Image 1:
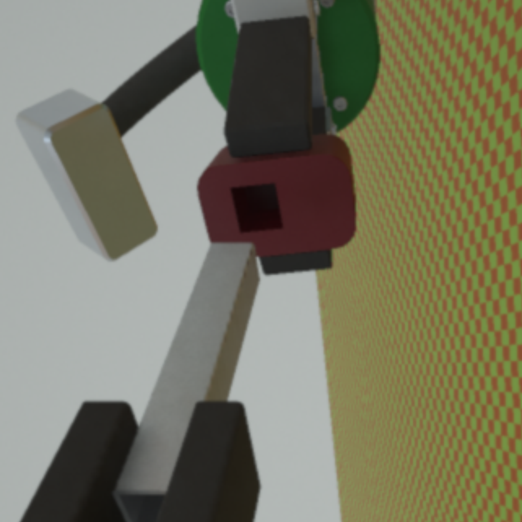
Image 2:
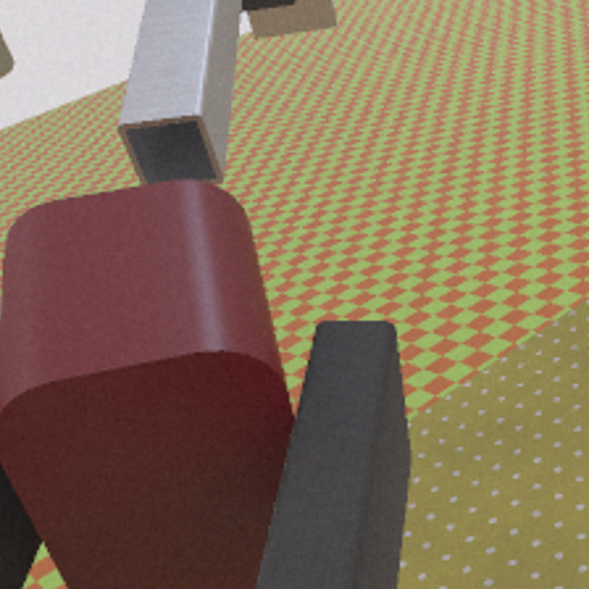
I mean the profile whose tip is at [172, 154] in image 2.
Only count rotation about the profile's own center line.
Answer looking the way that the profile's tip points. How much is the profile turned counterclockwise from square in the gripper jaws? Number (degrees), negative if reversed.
0
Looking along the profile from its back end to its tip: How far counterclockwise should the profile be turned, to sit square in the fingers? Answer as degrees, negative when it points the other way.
0
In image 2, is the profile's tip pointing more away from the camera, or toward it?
Toward
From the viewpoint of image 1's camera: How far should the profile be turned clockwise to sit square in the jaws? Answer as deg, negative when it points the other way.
0
